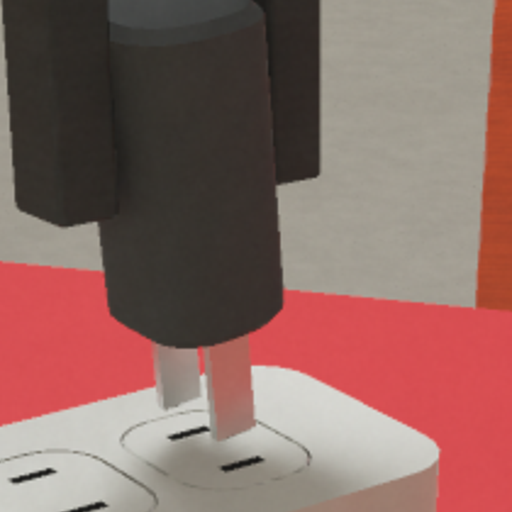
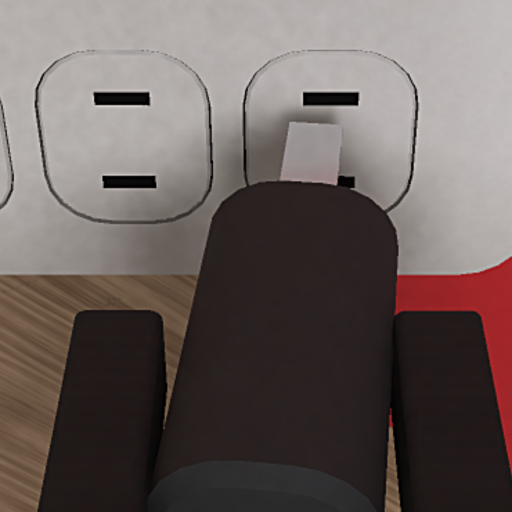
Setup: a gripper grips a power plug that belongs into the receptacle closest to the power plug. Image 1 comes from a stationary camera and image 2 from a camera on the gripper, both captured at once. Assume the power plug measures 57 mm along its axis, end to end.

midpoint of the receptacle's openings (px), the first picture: [215, 448]
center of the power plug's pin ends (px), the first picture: [206, 419]
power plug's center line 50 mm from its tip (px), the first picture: [172, 58]
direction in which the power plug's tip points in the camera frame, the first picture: [0.06, 0.86, 0.51]
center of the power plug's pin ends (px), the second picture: [315, 169]
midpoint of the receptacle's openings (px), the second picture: [329, 141]
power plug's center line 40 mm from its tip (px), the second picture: [281, 416]
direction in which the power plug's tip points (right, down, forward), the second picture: [0.11, -0.62, 0.77]
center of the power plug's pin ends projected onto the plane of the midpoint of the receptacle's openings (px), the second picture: [314, 145]
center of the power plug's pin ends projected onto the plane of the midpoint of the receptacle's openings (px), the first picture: [206, 452]
